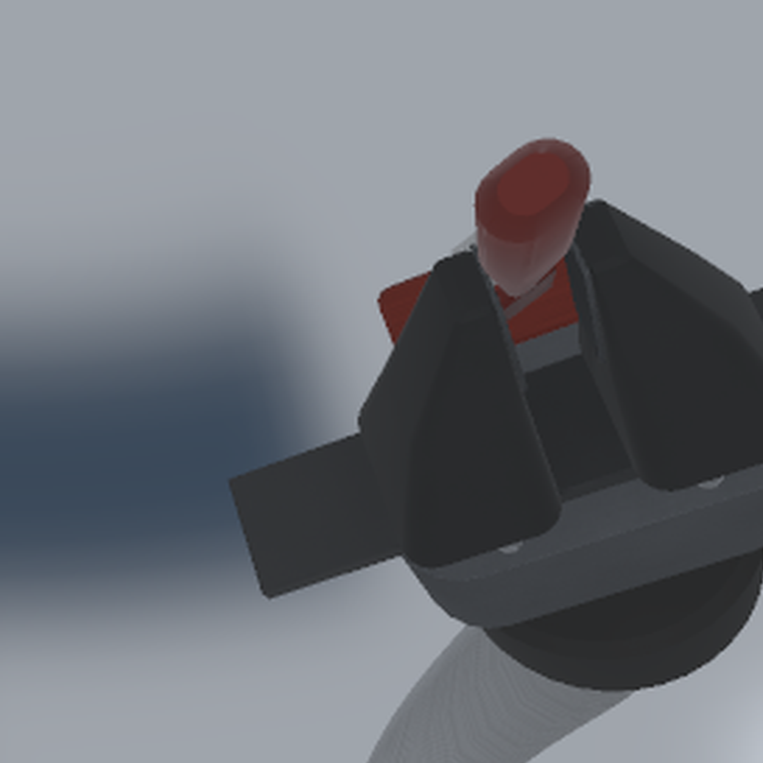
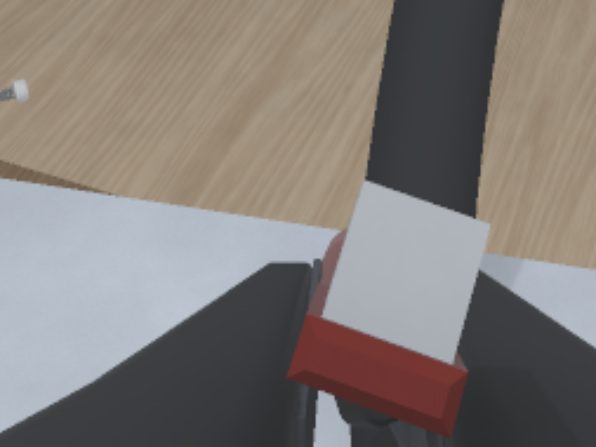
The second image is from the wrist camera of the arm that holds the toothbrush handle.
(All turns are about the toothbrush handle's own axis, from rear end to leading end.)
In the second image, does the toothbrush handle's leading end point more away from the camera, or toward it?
Away
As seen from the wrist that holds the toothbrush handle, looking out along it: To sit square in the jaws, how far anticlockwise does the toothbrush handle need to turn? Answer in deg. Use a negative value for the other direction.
18
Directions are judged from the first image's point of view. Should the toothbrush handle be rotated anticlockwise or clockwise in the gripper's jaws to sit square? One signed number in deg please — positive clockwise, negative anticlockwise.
18
